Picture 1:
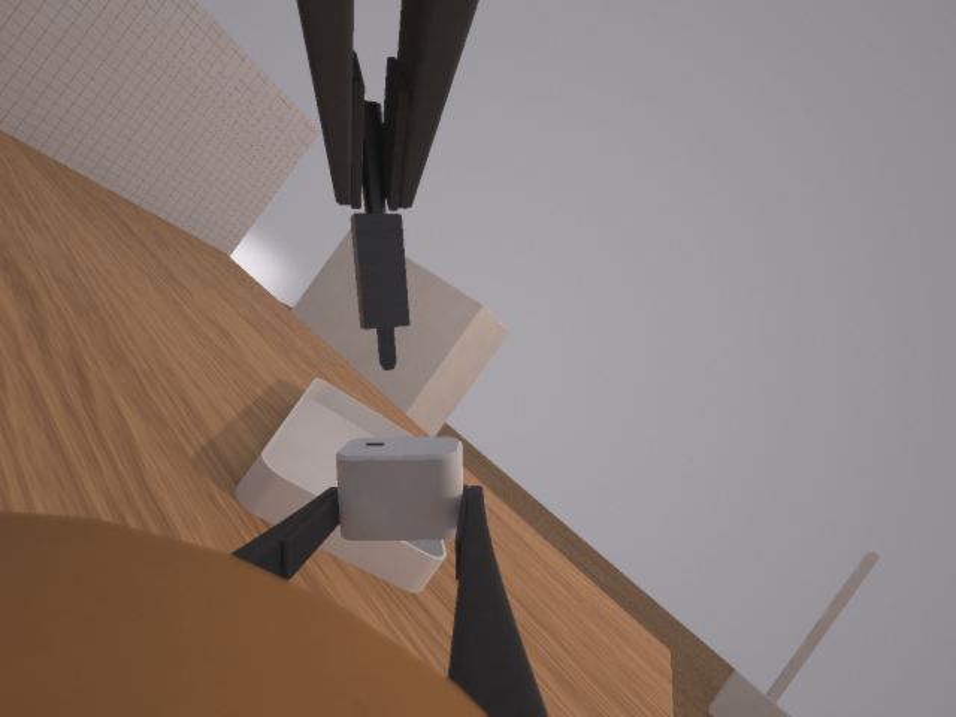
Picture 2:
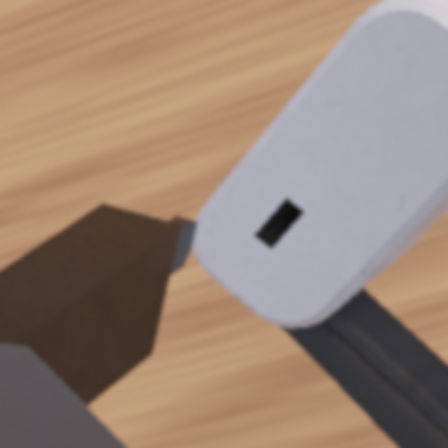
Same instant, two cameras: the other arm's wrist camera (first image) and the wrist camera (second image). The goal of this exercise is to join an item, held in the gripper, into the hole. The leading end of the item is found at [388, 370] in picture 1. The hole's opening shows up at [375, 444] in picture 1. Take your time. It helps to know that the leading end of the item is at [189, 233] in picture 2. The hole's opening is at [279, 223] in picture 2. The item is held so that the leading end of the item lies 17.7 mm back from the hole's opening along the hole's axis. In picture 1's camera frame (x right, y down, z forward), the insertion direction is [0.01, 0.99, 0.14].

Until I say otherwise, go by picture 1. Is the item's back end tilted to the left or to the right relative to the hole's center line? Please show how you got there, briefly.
Tip at [388, 370]
50 mm back along its center line: [370, 149]
If it were straight, that would be at [378, 150]
The difference has a component of 8.6 px to the left
At about 4.59 px/mm, that's 8.6 / 4.59 = 1.9 mm
Its back end leans asin(1.9 / 50) = 2° that way, so its tip points to the right
Answer: left
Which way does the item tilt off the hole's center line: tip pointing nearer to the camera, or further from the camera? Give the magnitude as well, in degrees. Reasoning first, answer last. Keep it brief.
Tip at [388, 370]
50 mm back along its center line: [370, 149]
If it were straight, that would be at [378, 150]
The difference has a component of 0.5 px nearer to the camera
At about 1.48 px/mm, that's 0.5 / 1.48 = 0.3 mm
Its back end leans asin(0.3 / 50) = 0° that way
Answer: 0 deg
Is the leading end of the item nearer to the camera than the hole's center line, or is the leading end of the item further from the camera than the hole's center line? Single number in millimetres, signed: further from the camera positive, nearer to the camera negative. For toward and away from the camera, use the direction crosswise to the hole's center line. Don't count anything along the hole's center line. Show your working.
Picture 1: tip at [388, 370], hole at [375, 444]
Picture 2: tip at [189, 233], hole at [279, 223]
Let g be the gap along the axis, d the offset away from picture 1's camera, and s the offset to the right in picture 1
s ≈ 4.0 mm
In picture 1 it looks 17.3 mm out along the axis: 0.95 g + 0.32 d - 0.01 s = 17.3
In picture 2 it looks -3.4 mm across the axis (down is positive): -0.89 d - 0.45 s = -3.4
Solving: g = 17.6 mm, d = 1.8 mm
Answer: 1.8
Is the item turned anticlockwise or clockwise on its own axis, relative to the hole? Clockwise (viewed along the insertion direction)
anticlockwise
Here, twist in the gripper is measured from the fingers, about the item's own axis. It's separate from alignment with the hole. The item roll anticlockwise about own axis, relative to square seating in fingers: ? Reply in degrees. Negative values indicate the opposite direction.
4
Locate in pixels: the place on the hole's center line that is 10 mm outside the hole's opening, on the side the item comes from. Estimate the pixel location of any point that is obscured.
[373, 403]
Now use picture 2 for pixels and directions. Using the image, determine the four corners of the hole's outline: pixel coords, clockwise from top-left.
[286, 196], [305, 211], [271, 250], [253, 235]
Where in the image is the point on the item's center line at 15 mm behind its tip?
[98, 300]
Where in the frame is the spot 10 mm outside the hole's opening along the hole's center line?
[230, 258]
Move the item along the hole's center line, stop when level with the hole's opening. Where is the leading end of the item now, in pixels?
[280, 173]
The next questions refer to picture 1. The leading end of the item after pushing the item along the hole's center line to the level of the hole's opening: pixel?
[391, 440]
